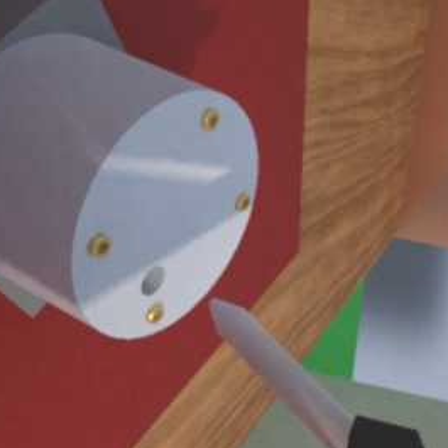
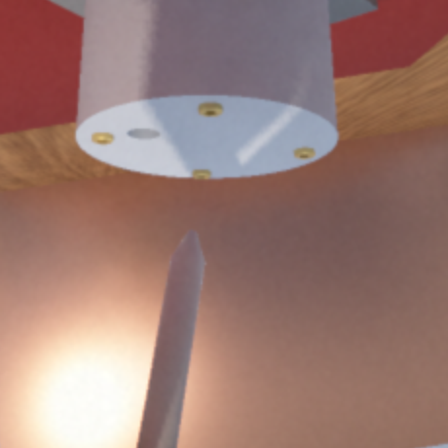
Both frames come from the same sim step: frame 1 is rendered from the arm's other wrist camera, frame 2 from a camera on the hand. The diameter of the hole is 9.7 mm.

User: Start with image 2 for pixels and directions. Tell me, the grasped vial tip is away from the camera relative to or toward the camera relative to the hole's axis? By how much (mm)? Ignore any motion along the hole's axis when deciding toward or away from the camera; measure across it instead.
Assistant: 15.8 mm toward

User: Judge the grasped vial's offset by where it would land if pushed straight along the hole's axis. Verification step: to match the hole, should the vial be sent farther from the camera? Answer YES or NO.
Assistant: YES

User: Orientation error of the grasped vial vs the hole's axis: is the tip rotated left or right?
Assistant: right

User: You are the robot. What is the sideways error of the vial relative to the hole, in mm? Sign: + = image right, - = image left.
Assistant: +13.7 mm

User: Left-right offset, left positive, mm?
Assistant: -13.7 mm

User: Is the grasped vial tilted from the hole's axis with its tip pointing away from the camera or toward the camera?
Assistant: away

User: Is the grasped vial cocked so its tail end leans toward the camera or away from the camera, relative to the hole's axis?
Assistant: toward
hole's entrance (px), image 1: (153, 281)
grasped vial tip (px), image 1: (212, 302)
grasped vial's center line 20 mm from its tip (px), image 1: (261, 352)
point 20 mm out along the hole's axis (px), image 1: (207, 309)
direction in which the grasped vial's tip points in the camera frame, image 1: [-0.69, -0.60, 0.39]
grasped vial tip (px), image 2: (192, 232)
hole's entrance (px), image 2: (143, 133)
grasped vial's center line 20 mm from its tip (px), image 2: (179, 308)
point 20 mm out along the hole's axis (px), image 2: (141, 202)
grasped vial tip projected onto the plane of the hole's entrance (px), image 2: (193, 116)
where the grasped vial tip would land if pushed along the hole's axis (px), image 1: (117, 252)

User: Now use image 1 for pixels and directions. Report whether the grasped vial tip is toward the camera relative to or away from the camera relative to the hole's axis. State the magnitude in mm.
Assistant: 20.7 mm toward

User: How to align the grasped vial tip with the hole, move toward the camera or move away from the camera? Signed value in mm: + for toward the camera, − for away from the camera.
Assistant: -20.7
